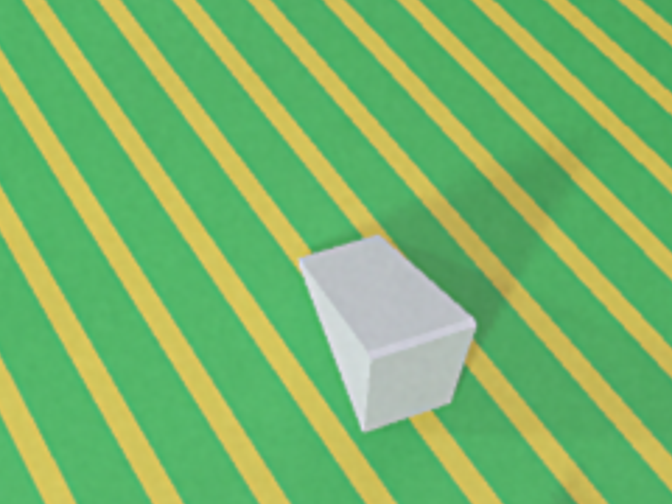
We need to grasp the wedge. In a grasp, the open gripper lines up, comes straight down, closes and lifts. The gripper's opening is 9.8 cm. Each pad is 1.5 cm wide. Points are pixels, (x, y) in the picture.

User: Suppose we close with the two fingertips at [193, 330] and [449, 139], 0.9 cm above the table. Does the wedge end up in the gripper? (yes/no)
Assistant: no
